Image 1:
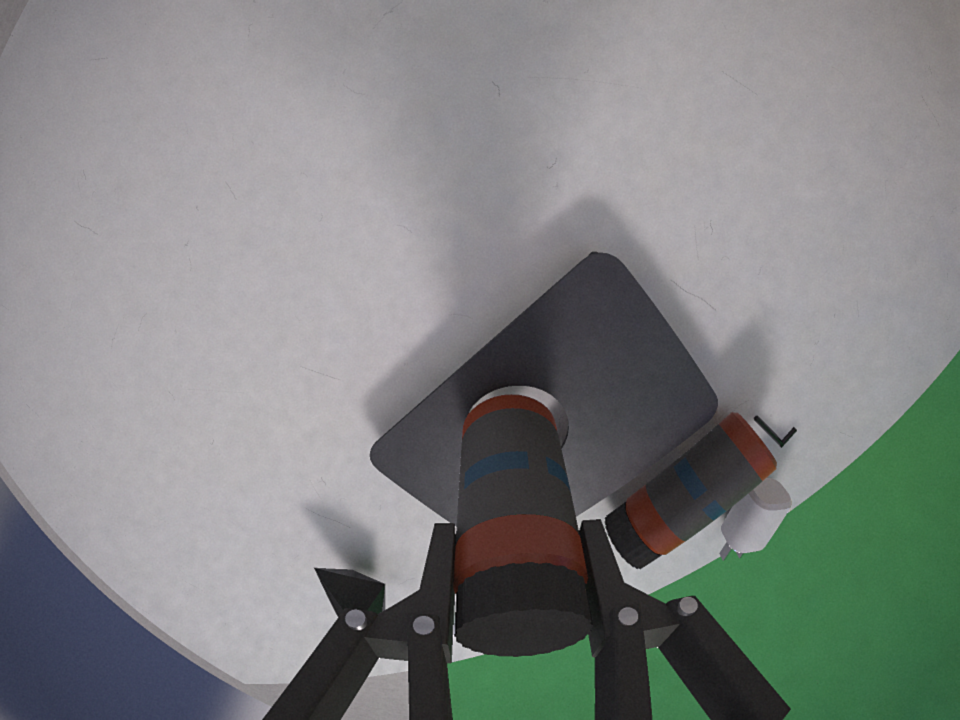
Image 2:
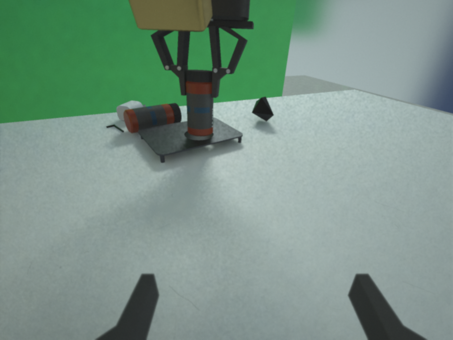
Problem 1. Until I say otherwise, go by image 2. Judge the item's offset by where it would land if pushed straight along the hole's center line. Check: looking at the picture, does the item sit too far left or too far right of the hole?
Too far right
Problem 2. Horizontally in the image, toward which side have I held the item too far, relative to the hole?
The right.
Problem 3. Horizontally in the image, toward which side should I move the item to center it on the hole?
The left.
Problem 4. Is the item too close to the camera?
Yes.
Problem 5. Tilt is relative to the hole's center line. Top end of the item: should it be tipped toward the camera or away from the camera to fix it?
toward
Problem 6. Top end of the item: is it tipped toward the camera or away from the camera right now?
away
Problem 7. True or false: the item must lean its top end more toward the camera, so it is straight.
True
